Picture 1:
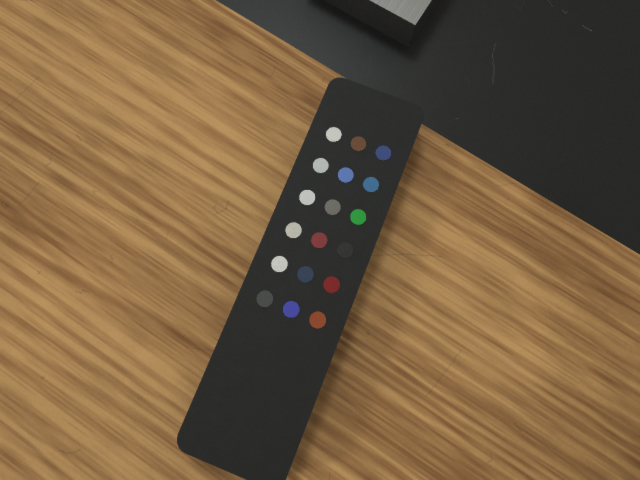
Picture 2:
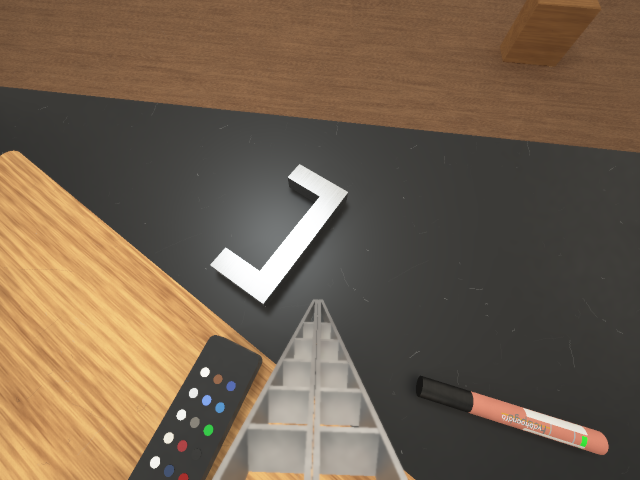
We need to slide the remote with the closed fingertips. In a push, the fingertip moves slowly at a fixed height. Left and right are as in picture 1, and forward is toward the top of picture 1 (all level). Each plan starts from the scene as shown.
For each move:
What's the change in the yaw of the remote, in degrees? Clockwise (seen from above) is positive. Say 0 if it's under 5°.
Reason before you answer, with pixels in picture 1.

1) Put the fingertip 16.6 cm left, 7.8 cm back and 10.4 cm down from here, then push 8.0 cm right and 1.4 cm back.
Center of mass: (309, 269)
Path: (160, 218) to (336, 248)
Looking along the push, its line passes 1.1 cm left of the center of mass.
Pushing on the left turns it clockwise.
Answer: 12

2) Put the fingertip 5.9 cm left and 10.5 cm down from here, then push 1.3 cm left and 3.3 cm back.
Center of mass: (309, 269)
Path: (391, 65) to (365, 128)
The line of the push goes through the center of mass.
That leaves almost no lever to turn it.
Answer: 0

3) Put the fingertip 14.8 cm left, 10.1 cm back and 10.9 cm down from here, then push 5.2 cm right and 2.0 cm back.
Center of mass: (309, 269)
Path: (201, 270) to (315, 314)
Looking along the push, its line passes 1.7 cm right of the center of mass.
Pushing on the right turns it counterclockwise.
Answer: -25

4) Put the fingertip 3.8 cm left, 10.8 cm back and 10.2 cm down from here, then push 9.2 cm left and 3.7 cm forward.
Center of mass: (309, 269)
Path: (446, 284) to (239, 204)
Looking along the push, its line passes 1.6 cm right of the center of mass.
Pushing on the right turns it counterclockwise.
Answer: -39

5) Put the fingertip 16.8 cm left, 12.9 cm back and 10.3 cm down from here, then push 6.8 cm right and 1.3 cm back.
Center of mass: (309, 269)
Path: (146, 333) to (305, 364)
Looking along the push, its line passes 4.1 cm right of the center of mass.
Pushing on the right turns it counterclockwise.
Answer: -24
